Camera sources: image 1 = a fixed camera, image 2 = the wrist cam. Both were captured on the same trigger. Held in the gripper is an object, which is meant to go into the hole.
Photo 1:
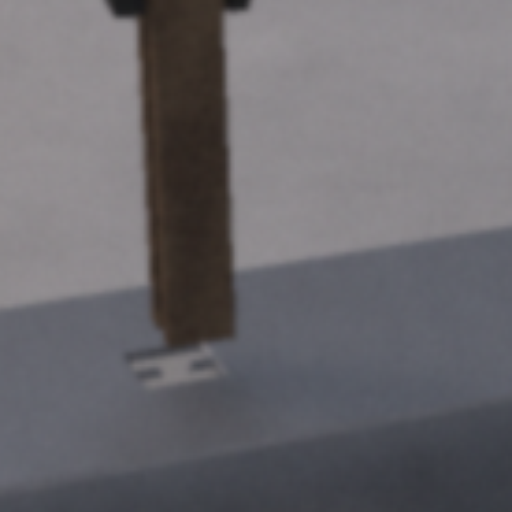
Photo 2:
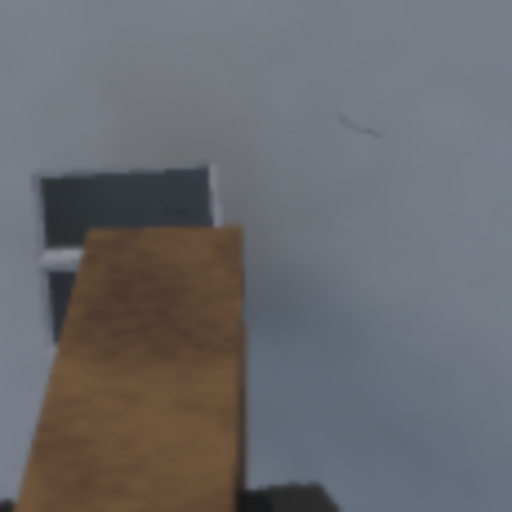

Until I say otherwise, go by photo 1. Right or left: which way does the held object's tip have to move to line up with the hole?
left

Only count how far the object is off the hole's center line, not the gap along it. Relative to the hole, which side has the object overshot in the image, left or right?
Right

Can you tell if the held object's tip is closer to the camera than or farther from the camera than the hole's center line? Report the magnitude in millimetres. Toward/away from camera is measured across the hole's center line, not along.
1 mm closer

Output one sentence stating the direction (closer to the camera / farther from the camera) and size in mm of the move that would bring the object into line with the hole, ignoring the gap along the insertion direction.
Move it 1 mm farther from the camera.

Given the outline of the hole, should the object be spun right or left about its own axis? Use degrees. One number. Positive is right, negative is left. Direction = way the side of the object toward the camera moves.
2.2
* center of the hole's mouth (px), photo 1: [174, 364]
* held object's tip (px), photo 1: [193, 329]
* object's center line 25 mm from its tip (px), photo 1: [187, 185]
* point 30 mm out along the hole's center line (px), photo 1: [165, 192]
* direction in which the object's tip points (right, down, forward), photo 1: [-0.05, 0.89, 0.45]
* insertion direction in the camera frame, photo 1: [-0.04, 0.89, 0.45]
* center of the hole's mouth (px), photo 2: [130, 258]
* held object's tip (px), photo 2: [168, 303]
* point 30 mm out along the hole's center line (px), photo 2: [106, 363]
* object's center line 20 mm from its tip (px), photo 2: [158, 376]
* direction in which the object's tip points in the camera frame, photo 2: [0.06, -0.06, 1.00]
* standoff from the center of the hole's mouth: 6 mm
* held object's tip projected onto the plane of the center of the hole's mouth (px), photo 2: [171, 282]
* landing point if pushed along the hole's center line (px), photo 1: [195, 366]

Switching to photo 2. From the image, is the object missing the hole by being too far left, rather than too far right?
No

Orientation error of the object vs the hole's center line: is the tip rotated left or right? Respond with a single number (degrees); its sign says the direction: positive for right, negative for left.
-0.4
